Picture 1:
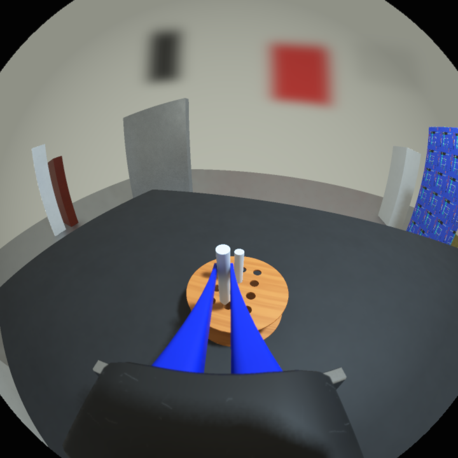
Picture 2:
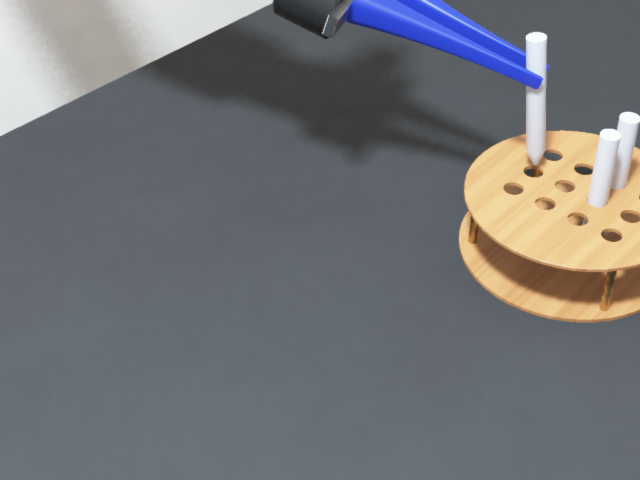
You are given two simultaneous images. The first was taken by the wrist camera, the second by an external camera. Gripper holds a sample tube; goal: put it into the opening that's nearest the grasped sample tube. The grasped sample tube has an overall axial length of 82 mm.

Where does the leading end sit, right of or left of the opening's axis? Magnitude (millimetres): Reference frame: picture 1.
3.6 mm left
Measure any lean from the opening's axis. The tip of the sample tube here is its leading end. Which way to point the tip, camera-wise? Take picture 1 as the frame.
Toward the camera.
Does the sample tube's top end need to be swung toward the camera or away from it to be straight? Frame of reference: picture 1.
The top end needs to be swung away from the camera.
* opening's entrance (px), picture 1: (228, 305)
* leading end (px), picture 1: (224, 303)
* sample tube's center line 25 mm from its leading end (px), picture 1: (224, 291)
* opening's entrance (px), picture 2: (533, 171)
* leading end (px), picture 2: (535, 163)
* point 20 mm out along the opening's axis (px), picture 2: (537, 143)
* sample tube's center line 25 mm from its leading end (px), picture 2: (535, 127)
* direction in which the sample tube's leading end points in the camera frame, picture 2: [0.11, 0.79, 0.61]
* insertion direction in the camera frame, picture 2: [0.00, 0.76, 0.65]
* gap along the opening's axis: 3.1 mm
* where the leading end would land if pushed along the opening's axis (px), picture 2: (535, 168)
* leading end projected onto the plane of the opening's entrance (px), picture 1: (225, 305)
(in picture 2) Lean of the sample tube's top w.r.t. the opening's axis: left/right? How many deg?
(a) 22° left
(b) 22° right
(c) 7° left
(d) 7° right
c
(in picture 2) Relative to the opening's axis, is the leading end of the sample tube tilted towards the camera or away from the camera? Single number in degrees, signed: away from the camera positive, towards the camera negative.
-1
